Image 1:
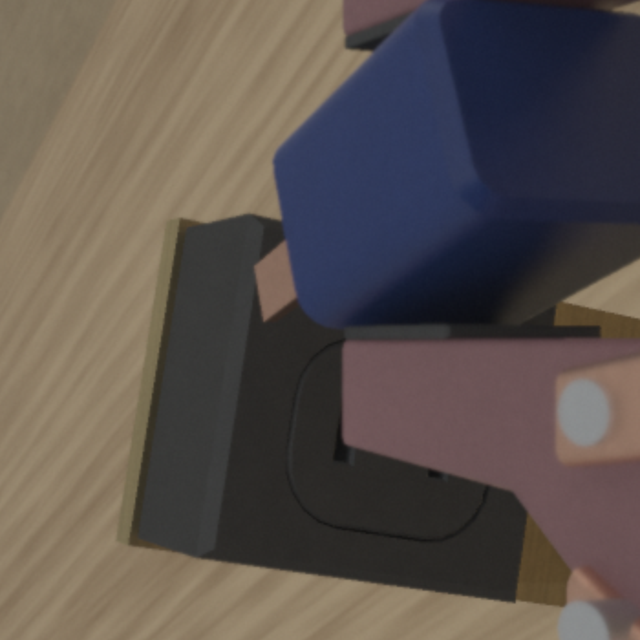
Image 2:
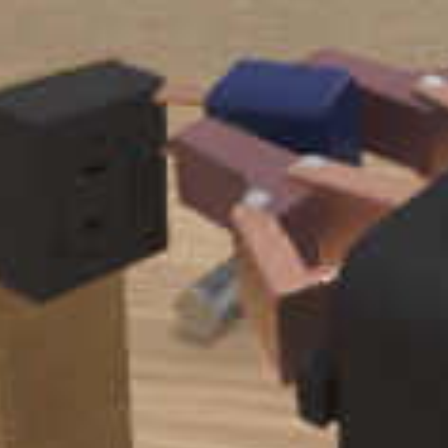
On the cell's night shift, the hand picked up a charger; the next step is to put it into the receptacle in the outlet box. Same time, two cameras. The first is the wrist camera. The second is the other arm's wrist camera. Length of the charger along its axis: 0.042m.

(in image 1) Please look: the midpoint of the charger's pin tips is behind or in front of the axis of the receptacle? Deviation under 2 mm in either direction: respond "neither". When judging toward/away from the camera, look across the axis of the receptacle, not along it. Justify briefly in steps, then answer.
Image 1: tip at (316, 296), receptacle at (394, 440)
Image 2: tip at (162, 118), receptacle at (96, 198)
Let g be the gap along the axis, d the offset away from image 1's camera, and s the offset downward in image 1
s ≈ -16.1 mm
In image 1 it looks -9.5 mm out along the axis: 0.55 g + 0.83 d + 0.08 s = -9.5
In image 2 it looks -21.5 mm across the axis (down is positive): 0.73 d + 0.68 s = -21.5
Solving: g = 6.9 mm, d = -14.5 mm
Answer: in front
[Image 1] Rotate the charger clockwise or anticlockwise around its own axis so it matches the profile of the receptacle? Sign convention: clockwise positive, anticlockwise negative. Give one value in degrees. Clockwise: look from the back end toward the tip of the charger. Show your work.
Across its tip, its midline runs from (311, 269) to (321, 323)
Matched to the receptacle, that would run from (315, 269) to (316, 322)
So it's rolled about 10° anticlockwise
Answer: 10
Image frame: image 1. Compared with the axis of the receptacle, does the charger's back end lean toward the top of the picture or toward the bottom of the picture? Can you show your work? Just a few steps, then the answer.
Tip at (316, 296)
30 mm back along its center line: (487, 170)
If it were straight, that would be at (496, 279)
The difference has a component of 111.4 px toward the top of the picture
At about 11.54 px/mm, that's 111.4 / 11.54 = 9.7 mm
Its back end leans asin(9.7 / 30) = 19° that way, so its tip points toward the bottom of the picture
Answer: up
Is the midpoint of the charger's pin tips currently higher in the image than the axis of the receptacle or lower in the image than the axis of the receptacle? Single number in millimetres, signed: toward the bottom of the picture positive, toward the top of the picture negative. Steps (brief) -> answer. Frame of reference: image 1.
Tip at (316, 296), receptacle at (394, 440)
Gap along the axis ≈ 6.8 mm
Pushed straight in, it lands at (285, 298)
Its miss has a component of 140.2 px toward the top of the picture
Scale that way ≈ 8.72 px/mm
Offset = 140.2 / 8.72 = 16.1 mm
Answer: -16.1
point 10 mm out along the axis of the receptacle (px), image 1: (447, 446)
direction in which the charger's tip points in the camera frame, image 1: [-0.28, 0.33, 0.90]
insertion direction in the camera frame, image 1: [-0.28, 0.01, 0.96]
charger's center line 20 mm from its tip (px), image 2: (247, 128)
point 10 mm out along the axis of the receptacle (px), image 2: (127, 211)
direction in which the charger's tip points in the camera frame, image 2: [-0.93, -0.08, 0.36]
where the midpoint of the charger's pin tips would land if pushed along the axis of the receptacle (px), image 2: (141, 110)
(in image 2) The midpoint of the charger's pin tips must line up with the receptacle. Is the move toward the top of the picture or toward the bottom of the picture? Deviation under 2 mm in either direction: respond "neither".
down
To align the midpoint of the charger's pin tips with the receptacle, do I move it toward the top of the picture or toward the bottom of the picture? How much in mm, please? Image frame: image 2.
down, 21.4 mm
